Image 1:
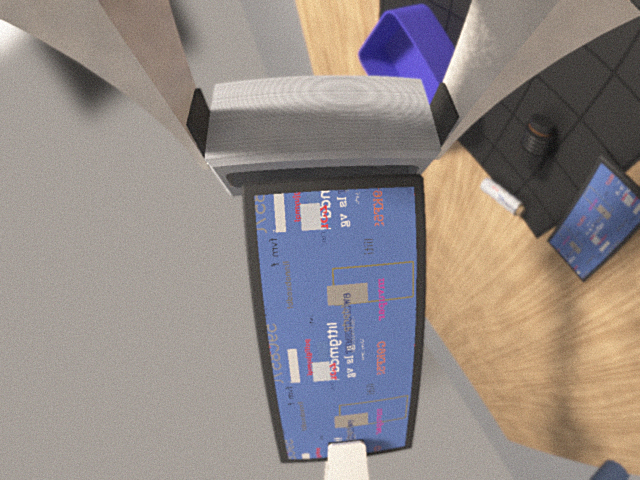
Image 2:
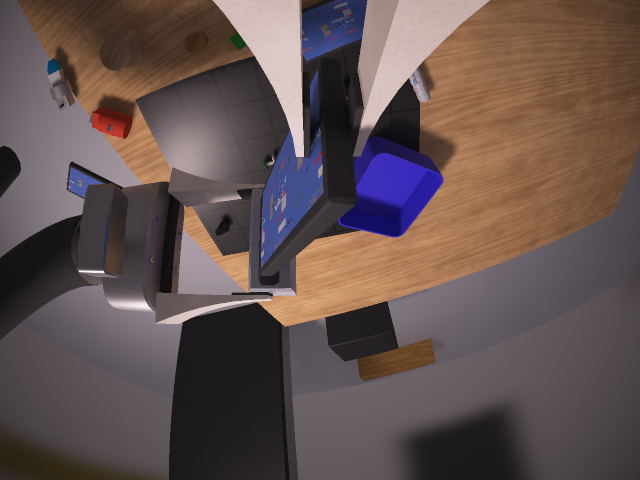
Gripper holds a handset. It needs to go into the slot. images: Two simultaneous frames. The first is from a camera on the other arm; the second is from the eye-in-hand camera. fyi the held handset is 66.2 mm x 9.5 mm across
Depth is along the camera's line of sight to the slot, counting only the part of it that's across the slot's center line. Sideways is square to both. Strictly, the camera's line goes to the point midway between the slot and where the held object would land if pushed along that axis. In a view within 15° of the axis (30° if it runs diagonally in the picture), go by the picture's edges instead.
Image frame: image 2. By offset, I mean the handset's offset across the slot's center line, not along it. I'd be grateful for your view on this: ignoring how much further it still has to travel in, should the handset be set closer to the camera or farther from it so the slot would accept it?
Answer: closer
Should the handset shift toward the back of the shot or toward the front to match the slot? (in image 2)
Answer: Toward the front
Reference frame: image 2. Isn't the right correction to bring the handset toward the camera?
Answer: Yes
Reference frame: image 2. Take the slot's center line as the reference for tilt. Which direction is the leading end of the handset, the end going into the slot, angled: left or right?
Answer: left
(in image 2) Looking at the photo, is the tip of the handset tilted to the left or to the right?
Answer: To the left.
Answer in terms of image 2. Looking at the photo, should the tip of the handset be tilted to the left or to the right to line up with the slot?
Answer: To the right.
